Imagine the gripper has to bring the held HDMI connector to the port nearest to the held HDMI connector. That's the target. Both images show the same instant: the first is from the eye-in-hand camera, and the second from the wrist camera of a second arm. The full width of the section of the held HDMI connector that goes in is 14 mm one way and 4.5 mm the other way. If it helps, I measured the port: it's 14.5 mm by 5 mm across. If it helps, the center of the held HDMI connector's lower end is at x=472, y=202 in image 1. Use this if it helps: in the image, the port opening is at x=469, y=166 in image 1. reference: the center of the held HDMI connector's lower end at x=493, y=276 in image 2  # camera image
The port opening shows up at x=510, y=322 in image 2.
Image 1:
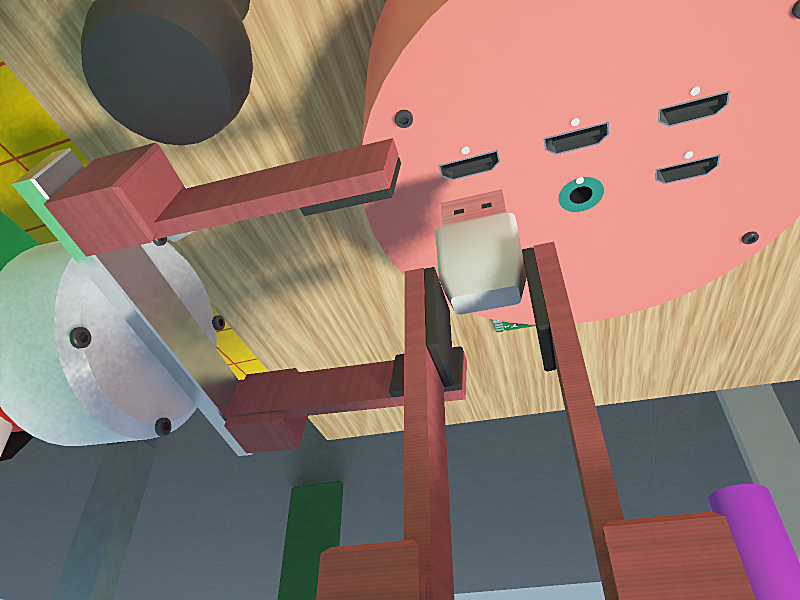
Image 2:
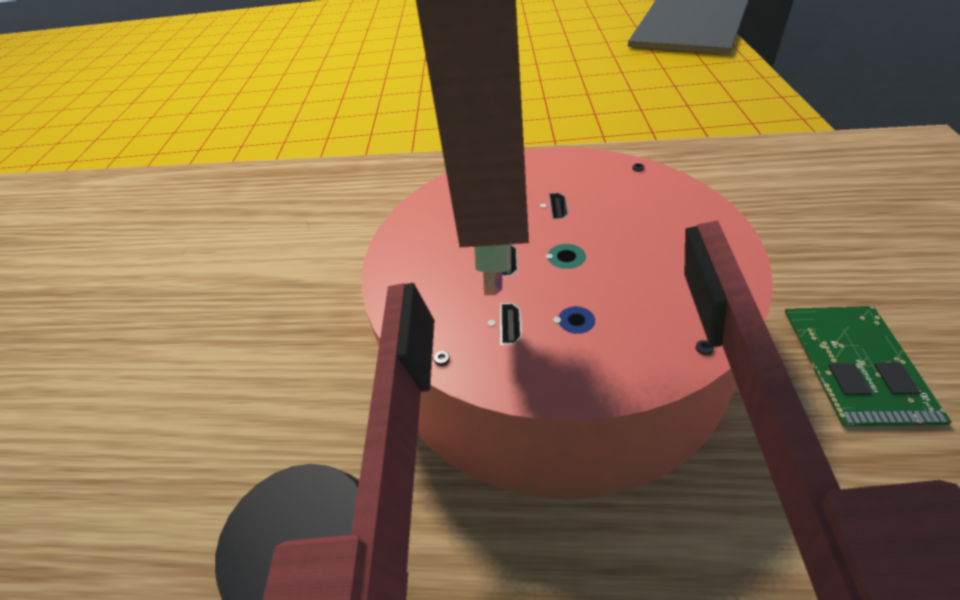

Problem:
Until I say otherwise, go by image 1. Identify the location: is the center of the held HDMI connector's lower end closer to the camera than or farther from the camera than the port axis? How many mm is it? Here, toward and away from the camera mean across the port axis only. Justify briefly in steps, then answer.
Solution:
Image 1: leading end at x=472, y=202, port at x=469, y=166
Image 2: leading end at x=493, y=276, port at x=510, y=322
Let g be the gap along the axis, d the offset away from image 1's camera, and s the offset to the right in image 1
s ≈ -0.4 mm
In image 1 it looks 7.9 mm out along the axis: 0.61 g + 0.79 d = 7.9
In image 2 it looks -3.5 mm across the axis (right is positive): 0.99 d + 0.13 s = -3.5
Solving: g = 17.5 mm, d = -3.5 mm
Answer: 3.5 mm closer
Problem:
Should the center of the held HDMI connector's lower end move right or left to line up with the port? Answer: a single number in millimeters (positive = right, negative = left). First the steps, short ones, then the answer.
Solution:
Leading end at x=472, y=202, port at x=469, y=166
Gap along the axis ≈ 17.7 mm
Pushed straight in, it lands at x=466, y=155
Its miss has a component of 1.6 px left
Scale that way ≈ 4.03 px/mm
Offset = 1.6 / 4.03 = 0.4 mm
Answer: 0.4
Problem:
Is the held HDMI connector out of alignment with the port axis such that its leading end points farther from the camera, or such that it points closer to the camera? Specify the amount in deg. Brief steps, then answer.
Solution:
If it were straight, the held HDMI connector would be seen about 41° from end-on
It's seen about 44° from end-on
Its tail end leans 44 - 41 = 3° farther from the camera, so its leading end points closer to the camera
Answer: 3° closer
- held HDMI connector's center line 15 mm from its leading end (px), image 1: x=479, y=251
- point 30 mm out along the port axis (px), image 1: x=480, y=251
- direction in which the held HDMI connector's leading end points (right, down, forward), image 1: [-0.02, -0.80, 0.60]
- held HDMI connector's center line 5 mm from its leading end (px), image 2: x=493, y=261
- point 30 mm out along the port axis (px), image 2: x=505, y=237
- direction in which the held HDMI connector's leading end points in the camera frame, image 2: [0.04, 0.70, 0.71]
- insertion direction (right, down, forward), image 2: [0.09, 0.70, 0.71]
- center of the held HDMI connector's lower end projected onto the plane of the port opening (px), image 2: x=497, y=323
